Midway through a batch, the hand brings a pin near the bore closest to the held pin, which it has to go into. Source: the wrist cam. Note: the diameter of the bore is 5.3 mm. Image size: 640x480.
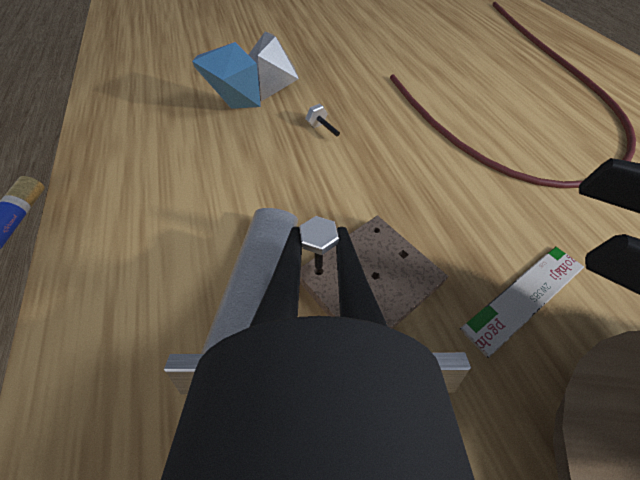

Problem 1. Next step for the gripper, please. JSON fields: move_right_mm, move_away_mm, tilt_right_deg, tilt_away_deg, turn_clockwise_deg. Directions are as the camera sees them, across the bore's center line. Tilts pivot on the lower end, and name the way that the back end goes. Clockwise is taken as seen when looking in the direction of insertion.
{"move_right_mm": 0.0, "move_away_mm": 0.0, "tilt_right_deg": 0, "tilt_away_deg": 0, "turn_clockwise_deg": 0}
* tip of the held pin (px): [318, 265]
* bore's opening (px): [318, 271]
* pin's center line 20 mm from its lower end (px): [318, 245]
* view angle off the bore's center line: 29°
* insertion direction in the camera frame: [-0.01, 0.56, 0.83]
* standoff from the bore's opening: 5.9 mm
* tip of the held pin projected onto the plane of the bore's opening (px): [318, 271]
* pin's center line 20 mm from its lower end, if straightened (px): [318, 245]
